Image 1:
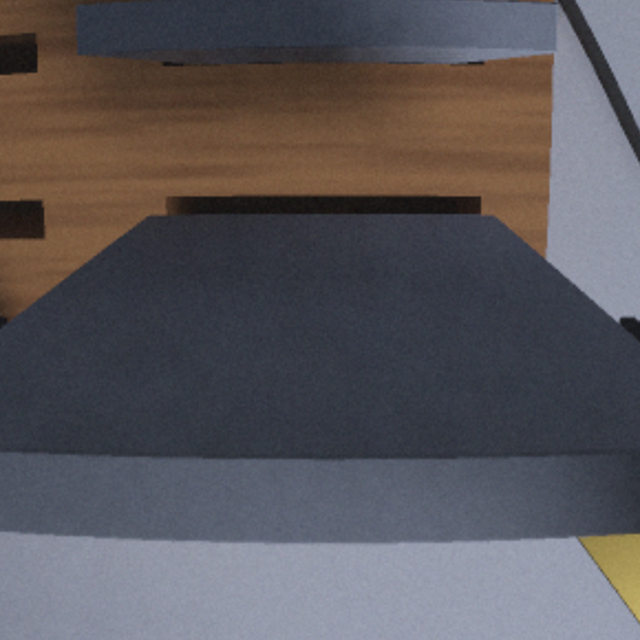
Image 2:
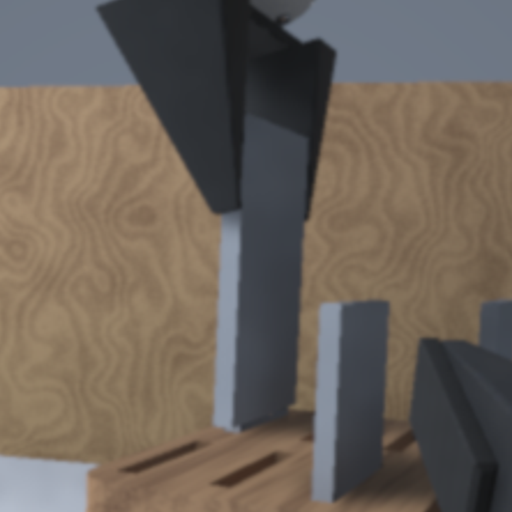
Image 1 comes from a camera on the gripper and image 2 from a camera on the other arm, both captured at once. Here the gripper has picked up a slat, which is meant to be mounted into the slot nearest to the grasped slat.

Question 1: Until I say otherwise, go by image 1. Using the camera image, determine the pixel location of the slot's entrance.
(323, 215)

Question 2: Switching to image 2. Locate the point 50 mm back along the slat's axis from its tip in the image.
(265, 257)

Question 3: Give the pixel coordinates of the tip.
(258, 414)

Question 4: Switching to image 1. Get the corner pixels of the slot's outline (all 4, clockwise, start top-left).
(165, 196), (481, 196), (479, 237), (167, 237)

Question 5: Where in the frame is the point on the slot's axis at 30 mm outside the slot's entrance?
(320, 248)

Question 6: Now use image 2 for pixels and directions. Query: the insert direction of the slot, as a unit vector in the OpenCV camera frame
[-0.03, 1.00, 0.07]

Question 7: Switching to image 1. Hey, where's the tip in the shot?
(320, 231)

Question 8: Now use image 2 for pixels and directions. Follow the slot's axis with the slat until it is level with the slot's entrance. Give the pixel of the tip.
(256, 467)

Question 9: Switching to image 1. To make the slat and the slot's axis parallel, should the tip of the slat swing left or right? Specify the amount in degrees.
0 degrees

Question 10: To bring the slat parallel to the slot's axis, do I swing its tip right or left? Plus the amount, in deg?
0 degrees

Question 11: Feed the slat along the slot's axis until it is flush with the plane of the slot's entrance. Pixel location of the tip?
(322, 214)

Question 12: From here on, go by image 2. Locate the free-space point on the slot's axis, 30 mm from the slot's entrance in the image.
(259, 374)

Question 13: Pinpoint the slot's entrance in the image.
(255, 467)

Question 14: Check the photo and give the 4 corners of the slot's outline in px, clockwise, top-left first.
(207, 484), (276, 450), (296, 453), (230, 487)

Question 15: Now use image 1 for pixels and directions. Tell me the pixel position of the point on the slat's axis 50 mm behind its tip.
(313, 314)
